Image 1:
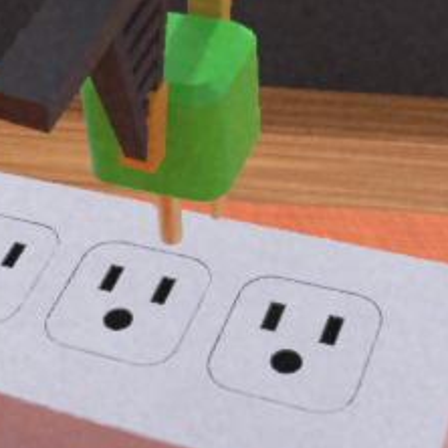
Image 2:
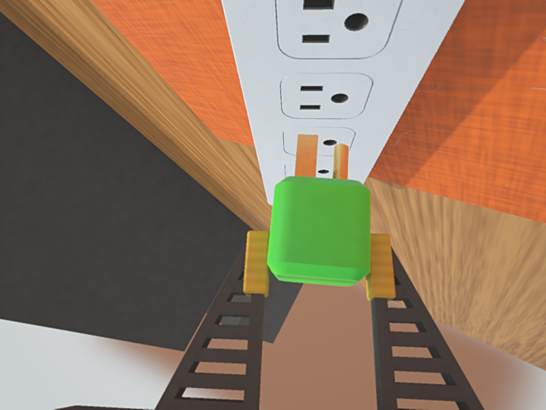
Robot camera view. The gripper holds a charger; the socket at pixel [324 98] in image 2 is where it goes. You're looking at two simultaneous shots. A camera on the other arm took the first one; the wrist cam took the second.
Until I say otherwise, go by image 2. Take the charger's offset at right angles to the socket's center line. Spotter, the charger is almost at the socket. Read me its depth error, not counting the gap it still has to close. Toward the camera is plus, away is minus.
+15 mm

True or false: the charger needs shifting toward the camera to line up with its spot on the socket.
False

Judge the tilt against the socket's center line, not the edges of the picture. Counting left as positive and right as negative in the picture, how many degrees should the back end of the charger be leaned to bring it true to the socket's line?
-3.1°

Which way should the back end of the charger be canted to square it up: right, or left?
It should be canted right.

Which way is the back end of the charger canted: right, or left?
It's canted left.
